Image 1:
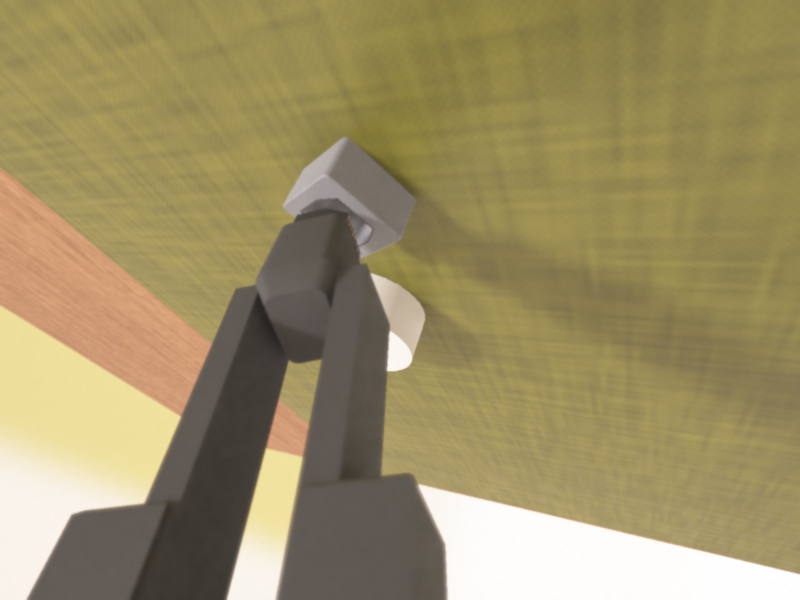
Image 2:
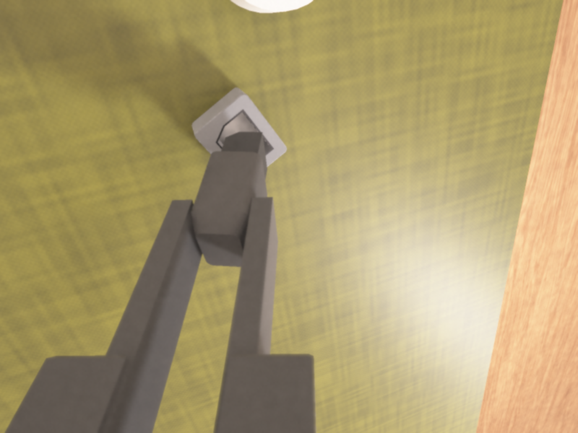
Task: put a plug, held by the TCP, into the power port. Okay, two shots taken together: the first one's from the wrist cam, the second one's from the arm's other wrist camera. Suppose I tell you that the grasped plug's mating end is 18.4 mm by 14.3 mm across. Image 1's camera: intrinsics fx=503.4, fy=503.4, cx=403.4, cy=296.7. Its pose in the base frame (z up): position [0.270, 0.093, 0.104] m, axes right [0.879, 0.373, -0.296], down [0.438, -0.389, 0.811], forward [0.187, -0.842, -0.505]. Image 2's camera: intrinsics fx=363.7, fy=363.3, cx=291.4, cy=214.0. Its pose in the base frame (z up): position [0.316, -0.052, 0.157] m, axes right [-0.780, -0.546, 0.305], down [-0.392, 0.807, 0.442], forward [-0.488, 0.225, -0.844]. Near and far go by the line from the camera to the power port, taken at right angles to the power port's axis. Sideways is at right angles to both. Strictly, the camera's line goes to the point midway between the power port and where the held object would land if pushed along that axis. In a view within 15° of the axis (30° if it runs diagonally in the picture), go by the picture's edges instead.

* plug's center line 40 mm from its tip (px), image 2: [226, 234]
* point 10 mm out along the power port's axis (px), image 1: [328, 248]
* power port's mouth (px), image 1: [340, 223]
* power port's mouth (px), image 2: [243, 142]
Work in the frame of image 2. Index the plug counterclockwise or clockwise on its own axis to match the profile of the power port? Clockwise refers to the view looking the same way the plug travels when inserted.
counterclockwise
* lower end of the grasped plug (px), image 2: [246, 150]
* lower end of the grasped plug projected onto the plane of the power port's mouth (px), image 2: [243, 145]
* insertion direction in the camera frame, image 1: [0.30, -0.81, 0.51]
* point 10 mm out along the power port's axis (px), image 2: [248, 150]
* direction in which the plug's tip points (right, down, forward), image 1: [-0.01, -0.51, 0.86]
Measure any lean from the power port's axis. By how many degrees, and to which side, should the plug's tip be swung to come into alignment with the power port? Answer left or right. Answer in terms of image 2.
21 degrees, left
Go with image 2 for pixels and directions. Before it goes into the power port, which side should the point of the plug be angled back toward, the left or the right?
It should be angled back toward the left.
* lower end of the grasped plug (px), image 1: [330, 238]
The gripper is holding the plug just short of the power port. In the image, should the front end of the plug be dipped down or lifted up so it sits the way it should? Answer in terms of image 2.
down
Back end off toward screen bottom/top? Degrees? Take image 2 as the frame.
Toward screen bottom, 23°
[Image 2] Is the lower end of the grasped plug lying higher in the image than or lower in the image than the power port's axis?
lower
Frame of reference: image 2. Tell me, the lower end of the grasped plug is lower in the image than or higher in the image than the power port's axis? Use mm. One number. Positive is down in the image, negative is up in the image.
1
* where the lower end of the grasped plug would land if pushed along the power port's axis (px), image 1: [339, 220]
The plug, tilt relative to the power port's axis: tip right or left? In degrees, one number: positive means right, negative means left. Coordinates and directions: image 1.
-4
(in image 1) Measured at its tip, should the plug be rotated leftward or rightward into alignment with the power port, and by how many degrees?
Rightward, 4°
